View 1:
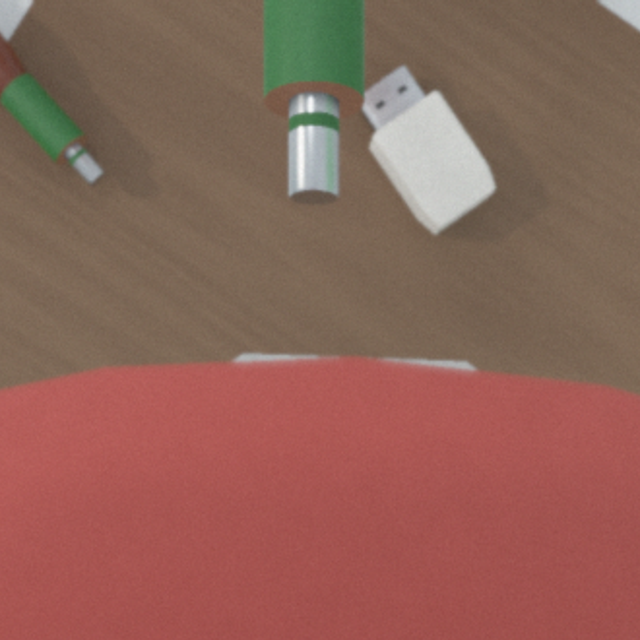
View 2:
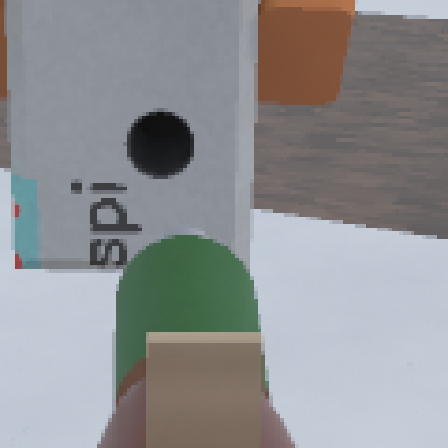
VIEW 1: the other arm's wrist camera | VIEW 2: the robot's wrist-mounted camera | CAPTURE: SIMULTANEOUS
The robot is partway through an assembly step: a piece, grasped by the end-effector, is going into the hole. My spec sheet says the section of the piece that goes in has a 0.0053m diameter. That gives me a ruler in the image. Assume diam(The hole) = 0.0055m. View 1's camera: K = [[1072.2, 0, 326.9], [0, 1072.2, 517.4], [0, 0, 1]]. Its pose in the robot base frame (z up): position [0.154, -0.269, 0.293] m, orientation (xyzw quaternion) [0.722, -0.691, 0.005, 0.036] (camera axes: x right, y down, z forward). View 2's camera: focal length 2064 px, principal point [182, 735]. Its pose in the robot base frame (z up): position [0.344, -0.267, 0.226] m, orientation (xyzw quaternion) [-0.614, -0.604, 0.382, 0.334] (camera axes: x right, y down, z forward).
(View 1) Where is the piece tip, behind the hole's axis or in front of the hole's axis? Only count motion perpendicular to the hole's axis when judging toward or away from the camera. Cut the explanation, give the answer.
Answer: behind
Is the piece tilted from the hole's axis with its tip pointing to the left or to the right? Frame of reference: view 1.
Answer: right
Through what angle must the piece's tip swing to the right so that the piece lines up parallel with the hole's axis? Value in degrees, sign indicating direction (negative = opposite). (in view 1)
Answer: -2.1
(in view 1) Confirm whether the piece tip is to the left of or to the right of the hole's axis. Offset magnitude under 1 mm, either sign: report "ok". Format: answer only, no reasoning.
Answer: left
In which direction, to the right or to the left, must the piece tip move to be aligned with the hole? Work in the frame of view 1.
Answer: right
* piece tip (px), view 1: [313, 197]
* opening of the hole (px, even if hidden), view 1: [328, 395]
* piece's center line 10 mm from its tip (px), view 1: [314, 102]
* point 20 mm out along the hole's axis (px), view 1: [335, 202]
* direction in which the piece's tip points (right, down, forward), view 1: [0.00, 1.00, -0.02]
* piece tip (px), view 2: [183, 257]
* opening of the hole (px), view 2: [160, 145]
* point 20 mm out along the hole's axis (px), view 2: [153, 225]
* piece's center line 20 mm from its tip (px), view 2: [188, 354]
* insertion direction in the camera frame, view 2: [0.02, -0.56, 0.83]
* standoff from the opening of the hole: 21.1 mm
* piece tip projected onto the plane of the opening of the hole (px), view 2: [187, 169]
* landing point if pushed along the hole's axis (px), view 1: [305, 398]
